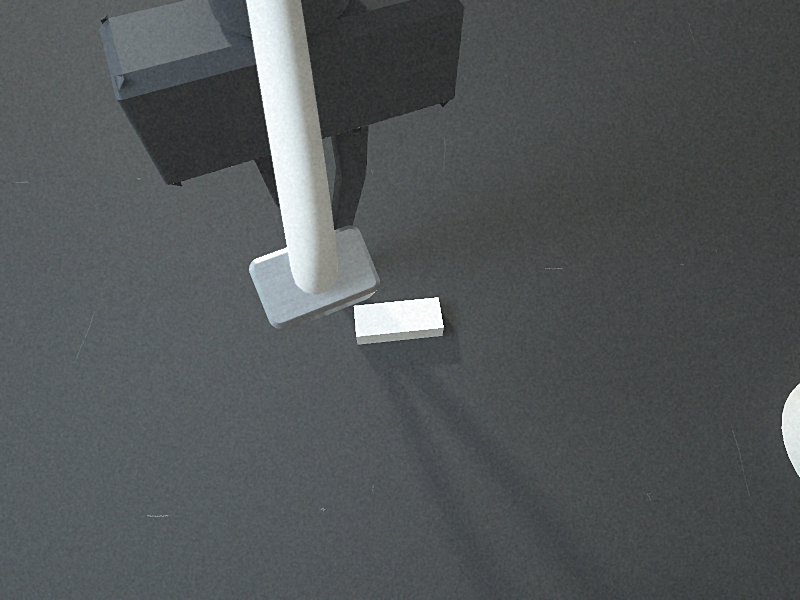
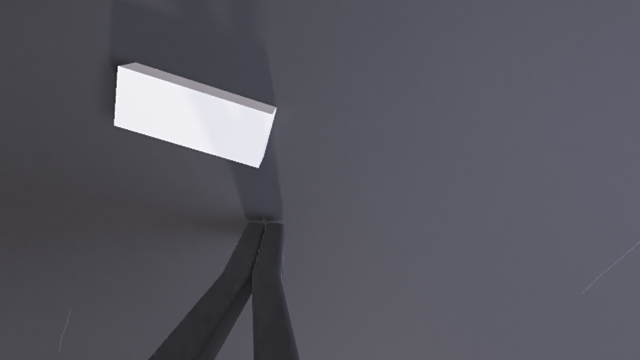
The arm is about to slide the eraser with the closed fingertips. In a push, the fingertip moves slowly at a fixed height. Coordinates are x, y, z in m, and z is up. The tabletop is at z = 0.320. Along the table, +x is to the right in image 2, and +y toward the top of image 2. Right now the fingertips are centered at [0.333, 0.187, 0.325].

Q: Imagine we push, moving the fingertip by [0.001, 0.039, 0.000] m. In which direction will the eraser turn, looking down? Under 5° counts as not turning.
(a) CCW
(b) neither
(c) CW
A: a

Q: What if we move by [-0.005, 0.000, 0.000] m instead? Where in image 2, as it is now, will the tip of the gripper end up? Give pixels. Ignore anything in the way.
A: [253, 234]
